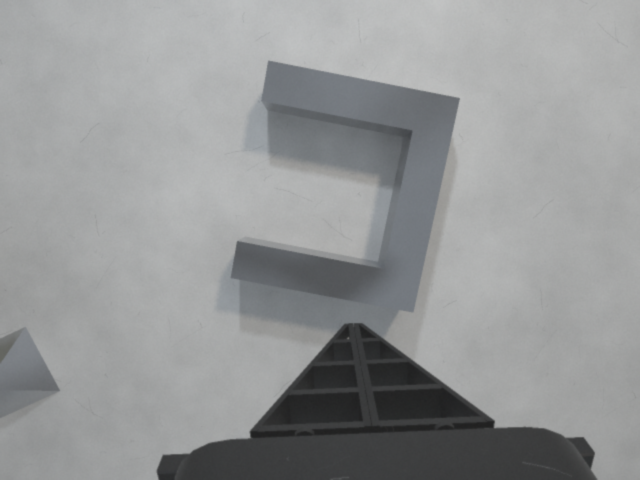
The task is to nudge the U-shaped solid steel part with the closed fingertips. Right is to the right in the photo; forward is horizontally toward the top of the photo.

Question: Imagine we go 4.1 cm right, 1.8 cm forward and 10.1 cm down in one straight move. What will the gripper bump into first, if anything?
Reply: The U-shaped solid steel part
